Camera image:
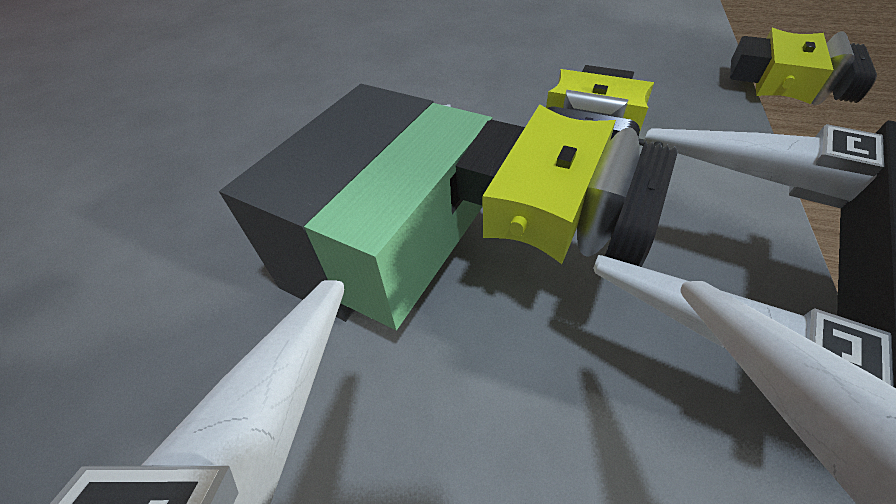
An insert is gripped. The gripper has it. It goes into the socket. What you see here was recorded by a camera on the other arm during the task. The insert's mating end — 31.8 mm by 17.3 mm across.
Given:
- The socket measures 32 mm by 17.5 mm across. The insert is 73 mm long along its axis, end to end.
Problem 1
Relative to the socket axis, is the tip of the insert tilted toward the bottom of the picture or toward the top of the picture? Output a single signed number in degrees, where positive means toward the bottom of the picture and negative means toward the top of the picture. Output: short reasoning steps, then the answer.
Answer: Tip at [472, 158]
50 mm back along its center line: [594, 190]
If it were straight, that would be at [593, 192]
The difference has a component of 2.5 px toward the top of the picture
At about 2.76 px/mm, that's 2.5 / 2.76 = 0.9 mm
Its tail end leans asin(0.9 / 50) = 1° that way, so its tip points toward the bottom of the picture
Answer: 1
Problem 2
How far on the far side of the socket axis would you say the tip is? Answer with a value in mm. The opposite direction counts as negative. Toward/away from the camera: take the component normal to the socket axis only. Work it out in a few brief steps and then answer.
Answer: Tip at [472, 158], socket at [469, 173]
Gap along the axis ≈ 0.9 mm
Pushed straight in, it lands at [470, 157]
Its miss has a component of 3.5 px to the near side
Scale that way ≈ 0.85 px/mm
Offset = 3.5 / 0.85 = 4.1 mm
Answer: -4.1
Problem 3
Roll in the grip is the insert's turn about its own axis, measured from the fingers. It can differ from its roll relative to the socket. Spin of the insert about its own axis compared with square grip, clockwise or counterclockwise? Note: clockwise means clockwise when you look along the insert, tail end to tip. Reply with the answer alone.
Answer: clockwise
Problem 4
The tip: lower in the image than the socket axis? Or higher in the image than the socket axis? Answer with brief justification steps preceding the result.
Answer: Tip at [472, 158], socket at [469, 173]
Gap along the axis ≈ 0.9 mm
Pushed straight in, it lands at [470, 157]
Its miss has a component of 15.9 px toward the top of the picture
Scale that way ≈ 2.42 px/mm
Offset = 15.9 / 2.42 = 6.6 mm
Answer: higher
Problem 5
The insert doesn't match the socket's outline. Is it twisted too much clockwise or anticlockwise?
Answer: anticlockwise
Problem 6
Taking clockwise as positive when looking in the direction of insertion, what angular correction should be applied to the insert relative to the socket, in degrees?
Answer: 3°
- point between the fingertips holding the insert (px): [623, 192]
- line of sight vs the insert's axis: 70 deg
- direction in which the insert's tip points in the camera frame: [-0.89, -0.32, 0.34]
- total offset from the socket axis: 7.7 mm
